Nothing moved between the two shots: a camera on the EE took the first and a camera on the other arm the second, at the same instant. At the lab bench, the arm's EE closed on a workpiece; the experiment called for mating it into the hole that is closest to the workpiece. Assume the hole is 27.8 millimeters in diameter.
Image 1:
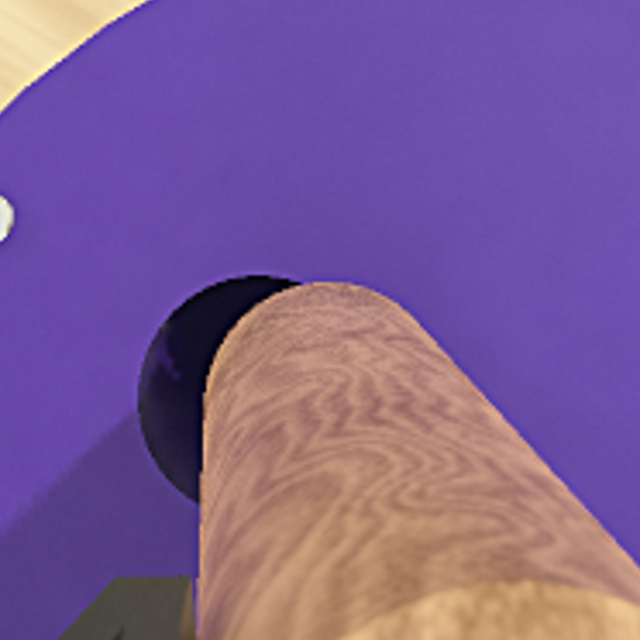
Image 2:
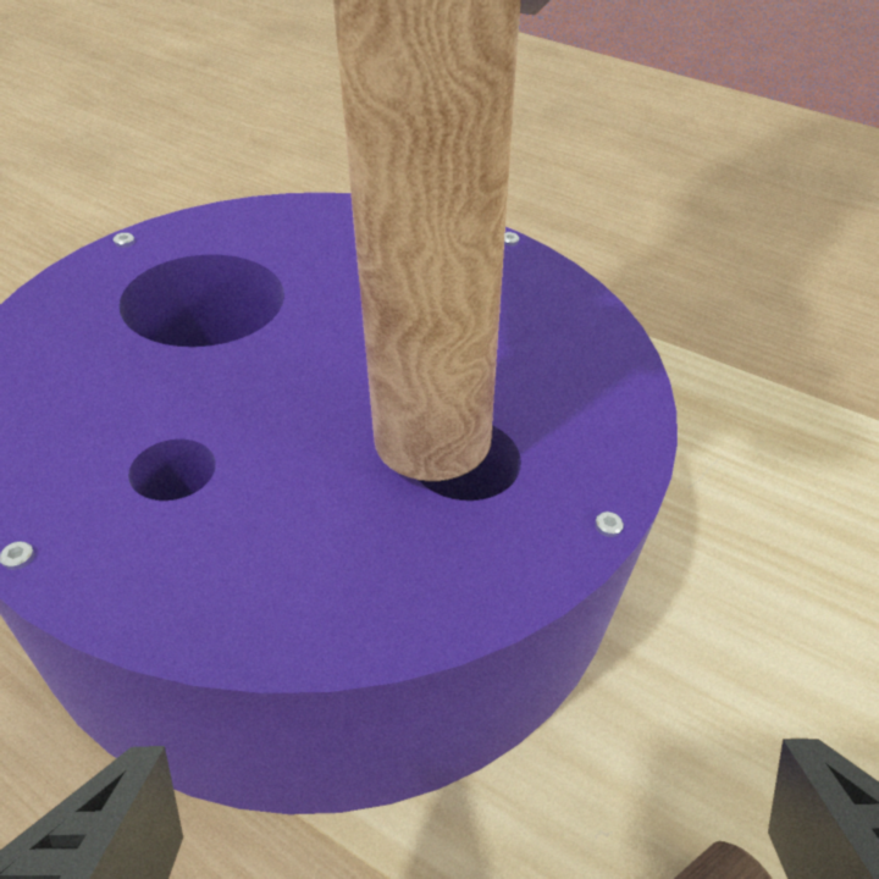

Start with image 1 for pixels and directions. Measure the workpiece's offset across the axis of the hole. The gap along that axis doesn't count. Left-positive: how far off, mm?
-8.1 mm
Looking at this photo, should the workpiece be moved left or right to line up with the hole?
It should be moved left.
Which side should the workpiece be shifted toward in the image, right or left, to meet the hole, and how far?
Left, 8.1 mm
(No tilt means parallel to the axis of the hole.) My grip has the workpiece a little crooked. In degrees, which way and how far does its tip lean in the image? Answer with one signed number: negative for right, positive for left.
4°
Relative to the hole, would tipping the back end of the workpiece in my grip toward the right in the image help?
No
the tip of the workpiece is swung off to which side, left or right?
left
